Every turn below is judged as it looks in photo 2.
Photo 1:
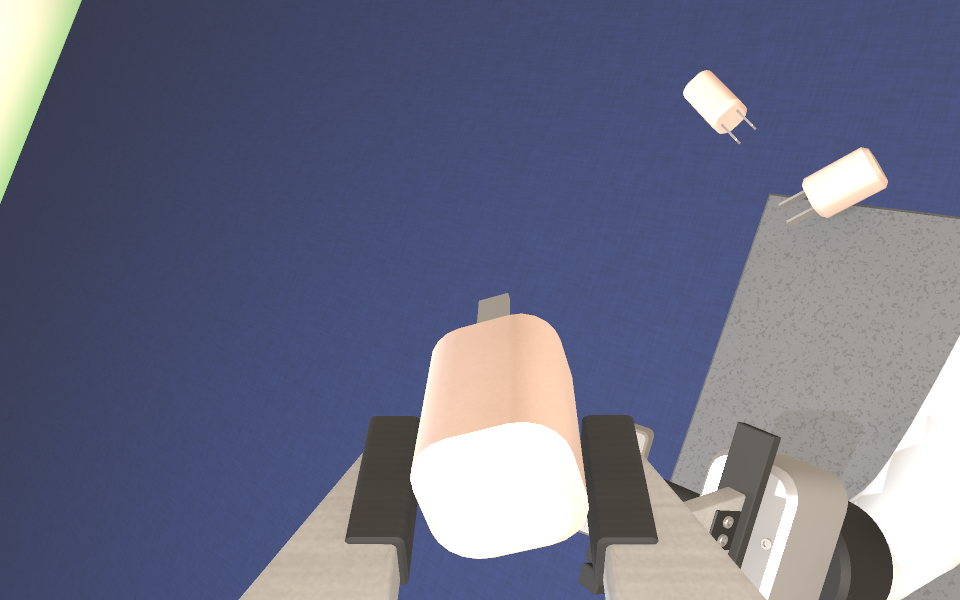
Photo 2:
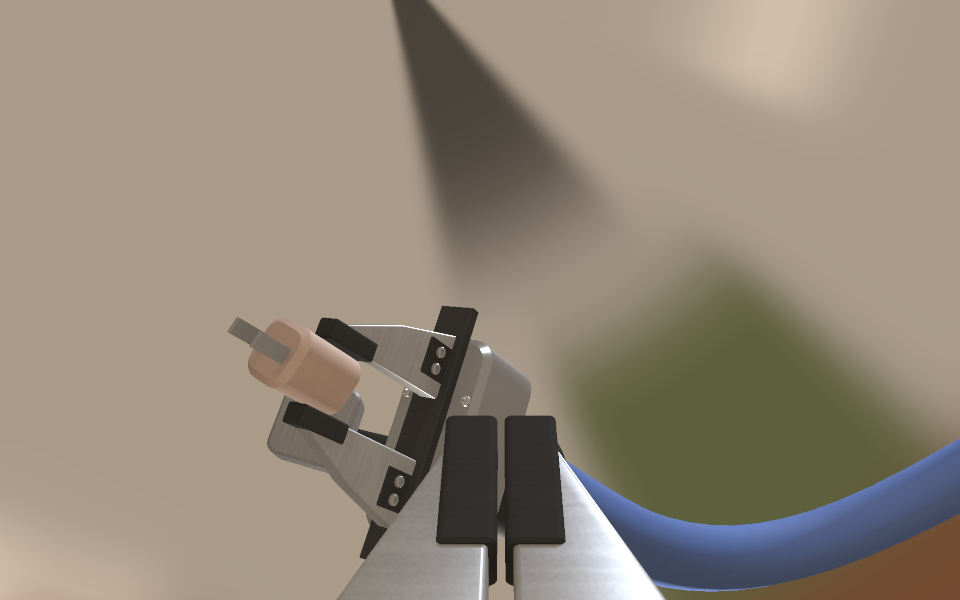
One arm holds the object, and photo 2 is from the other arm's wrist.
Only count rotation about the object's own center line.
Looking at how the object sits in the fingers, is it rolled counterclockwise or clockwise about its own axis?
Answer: Clockwise
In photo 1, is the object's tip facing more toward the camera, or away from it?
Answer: Away
